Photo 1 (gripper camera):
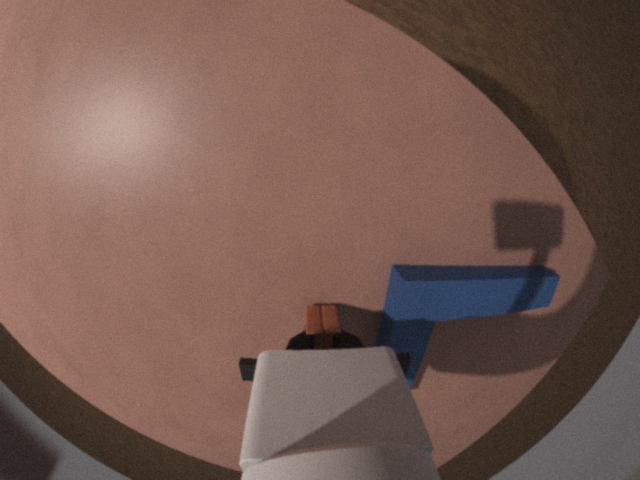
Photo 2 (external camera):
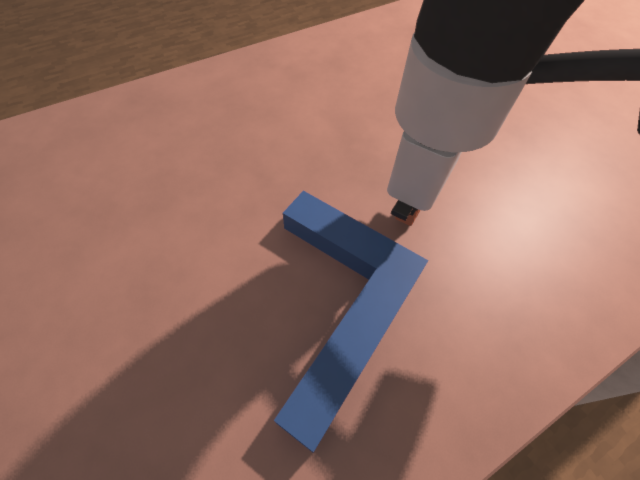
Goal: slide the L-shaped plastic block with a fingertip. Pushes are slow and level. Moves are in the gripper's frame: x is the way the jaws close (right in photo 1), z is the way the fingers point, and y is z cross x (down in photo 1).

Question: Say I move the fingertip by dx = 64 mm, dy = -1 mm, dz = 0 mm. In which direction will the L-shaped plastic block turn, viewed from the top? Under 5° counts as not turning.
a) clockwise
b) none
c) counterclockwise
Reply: b
